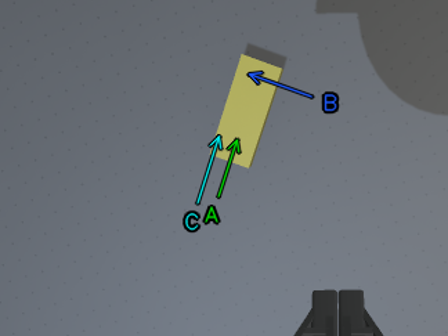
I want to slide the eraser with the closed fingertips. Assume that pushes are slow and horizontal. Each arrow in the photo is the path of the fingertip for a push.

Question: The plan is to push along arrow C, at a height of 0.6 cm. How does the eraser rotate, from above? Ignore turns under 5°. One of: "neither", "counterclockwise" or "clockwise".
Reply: clockwise
